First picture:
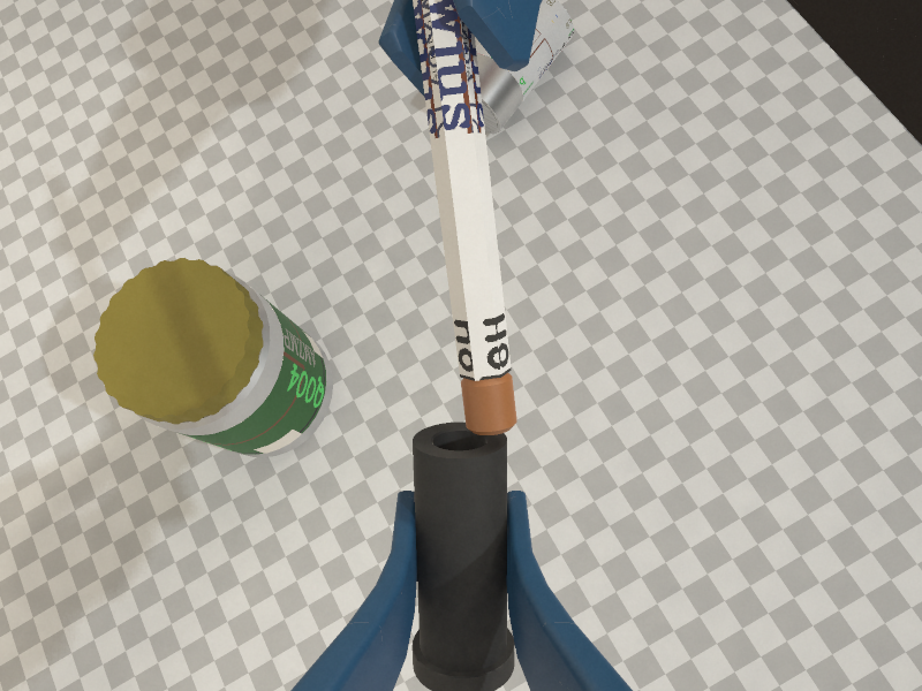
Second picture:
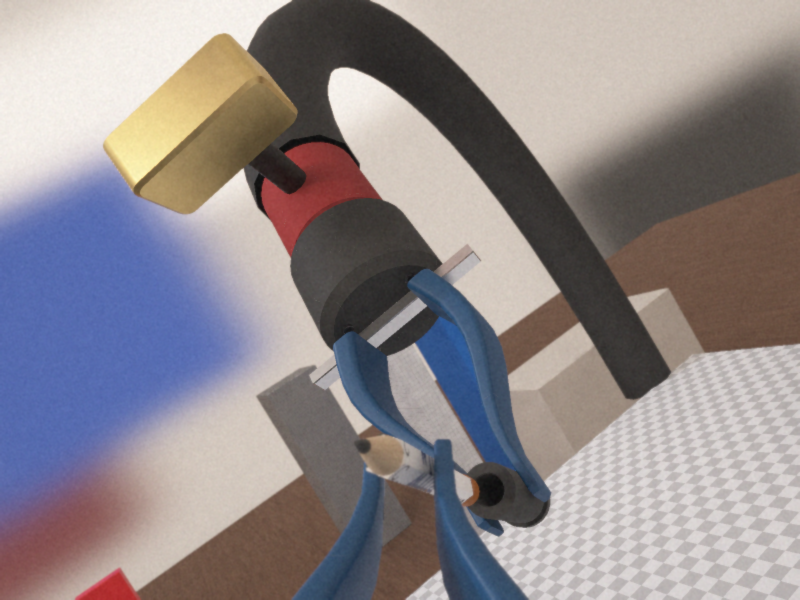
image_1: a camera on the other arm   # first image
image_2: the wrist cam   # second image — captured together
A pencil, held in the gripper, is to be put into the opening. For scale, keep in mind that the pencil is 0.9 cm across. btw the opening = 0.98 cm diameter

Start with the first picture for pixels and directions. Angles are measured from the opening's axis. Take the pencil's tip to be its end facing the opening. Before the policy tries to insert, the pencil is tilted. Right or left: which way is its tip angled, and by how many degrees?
Right, 6 degrees
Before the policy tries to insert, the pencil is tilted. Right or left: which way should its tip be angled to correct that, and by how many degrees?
Left, 6 degrees
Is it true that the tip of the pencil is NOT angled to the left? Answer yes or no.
yes
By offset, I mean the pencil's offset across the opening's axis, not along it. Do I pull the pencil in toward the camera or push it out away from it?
Push it out away from the camera, 3.1 mm.
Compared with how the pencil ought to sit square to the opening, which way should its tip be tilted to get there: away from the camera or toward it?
Away from the camera
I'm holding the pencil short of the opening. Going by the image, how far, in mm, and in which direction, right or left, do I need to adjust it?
5.8 mm, left
